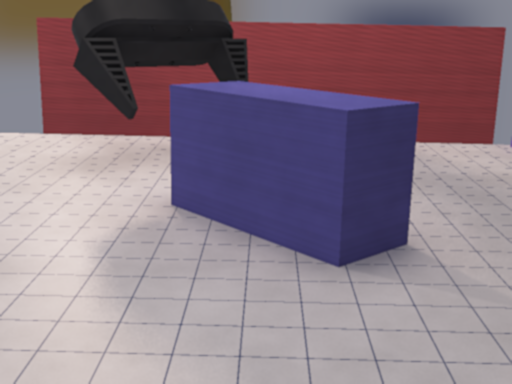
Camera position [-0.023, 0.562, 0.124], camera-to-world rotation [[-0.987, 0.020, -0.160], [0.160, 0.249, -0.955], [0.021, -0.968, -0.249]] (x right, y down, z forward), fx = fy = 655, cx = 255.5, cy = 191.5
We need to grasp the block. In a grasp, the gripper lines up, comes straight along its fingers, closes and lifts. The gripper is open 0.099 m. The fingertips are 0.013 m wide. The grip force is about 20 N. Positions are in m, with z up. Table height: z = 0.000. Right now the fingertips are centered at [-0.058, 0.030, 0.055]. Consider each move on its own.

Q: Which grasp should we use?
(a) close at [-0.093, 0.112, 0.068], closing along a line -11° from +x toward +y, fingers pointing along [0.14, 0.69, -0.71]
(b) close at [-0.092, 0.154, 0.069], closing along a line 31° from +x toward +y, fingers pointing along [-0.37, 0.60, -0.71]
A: (b)

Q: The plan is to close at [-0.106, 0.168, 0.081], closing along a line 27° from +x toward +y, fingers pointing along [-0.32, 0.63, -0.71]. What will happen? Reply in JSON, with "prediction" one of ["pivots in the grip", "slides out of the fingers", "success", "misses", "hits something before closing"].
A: {"prediction": "success"}

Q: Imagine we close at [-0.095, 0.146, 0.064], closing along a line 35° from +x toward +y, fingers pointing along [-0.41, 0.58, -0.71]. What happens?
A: It's held firmly, and lifts cleanly.

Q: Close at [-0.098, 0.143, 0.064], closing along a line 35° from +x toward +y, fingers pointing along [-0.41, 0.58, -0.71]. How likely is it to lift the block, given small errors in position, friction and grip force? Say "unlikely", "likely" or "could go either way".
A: likely

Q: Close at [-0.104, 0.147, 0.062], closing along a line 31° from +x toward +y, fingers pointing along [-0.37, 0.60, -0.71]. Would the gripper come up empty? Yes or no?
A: No

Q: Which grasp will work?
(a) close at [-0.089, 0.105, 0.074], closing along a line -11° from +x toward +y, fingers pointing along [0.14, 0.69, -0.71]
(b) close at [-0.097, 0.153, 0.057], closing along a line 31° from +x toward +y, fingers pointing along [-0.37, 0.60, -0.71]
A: (b)
